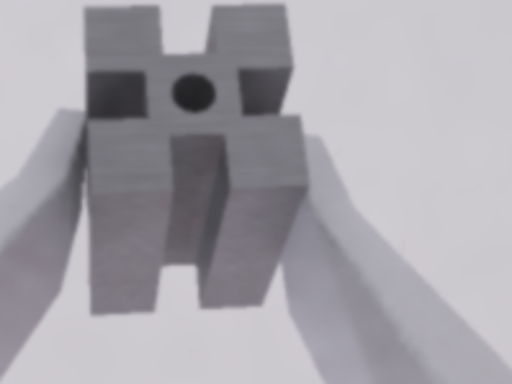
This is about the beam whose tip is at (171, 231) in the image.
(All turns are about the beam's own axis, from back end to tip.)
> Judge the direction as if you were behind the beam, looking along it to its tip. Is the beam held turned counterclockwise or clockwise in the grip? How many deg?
9 deg counterclockwise
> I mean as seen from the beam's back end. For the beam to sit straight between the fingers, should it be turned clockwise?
Yes
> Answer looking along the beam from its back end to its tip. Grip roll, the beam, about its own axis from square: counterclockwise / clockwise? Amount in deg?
9 deg counterclockwise
